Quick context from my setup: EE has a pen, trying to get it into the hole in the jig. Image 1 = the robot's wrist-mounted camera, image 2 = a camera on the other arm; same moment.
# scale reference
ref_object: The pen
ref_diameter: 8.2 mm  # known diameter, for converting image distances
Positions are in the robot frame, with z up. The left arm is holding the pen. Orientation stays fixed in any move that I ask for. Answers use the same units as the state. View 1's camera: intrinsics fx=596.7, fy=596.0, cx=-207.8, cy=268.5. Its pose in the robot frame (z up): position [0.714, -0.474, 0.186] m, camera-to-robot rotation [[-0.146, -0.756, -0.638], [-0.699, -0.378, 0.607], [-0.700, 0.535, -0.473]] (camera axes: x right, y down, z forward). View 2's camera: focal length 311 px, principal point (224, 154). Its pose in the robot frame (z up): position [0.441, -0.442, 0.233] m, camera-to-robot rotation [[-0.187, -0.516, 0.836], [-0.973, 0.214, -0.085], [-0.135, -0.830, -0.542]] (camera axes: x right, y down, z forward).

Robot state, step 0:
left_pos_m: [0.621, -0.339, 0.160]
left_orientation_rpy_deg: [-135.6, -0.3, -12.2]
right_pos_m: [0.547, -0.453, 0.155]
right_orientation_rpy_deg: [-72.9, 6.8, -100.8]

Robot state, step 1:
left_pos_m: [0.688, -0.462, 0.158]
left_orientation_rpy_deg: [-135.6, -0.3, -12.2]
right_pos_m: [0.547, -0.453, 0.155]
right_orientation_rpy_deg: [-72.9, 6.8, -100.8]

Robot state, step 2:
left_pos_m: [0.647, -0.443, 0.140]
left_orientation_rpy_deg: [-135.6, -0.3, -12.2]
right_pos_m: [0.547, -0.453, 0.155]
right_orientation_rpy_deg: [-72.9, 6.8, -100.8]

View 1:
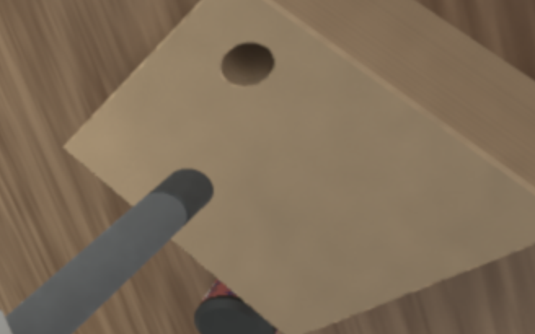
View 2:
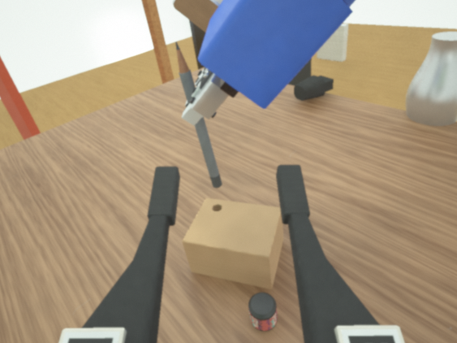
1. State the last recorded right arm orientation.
[-72.9, 6.8, -100.8]
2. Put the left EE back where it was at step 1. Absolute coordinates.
[0.688, -0.462, 0.158]
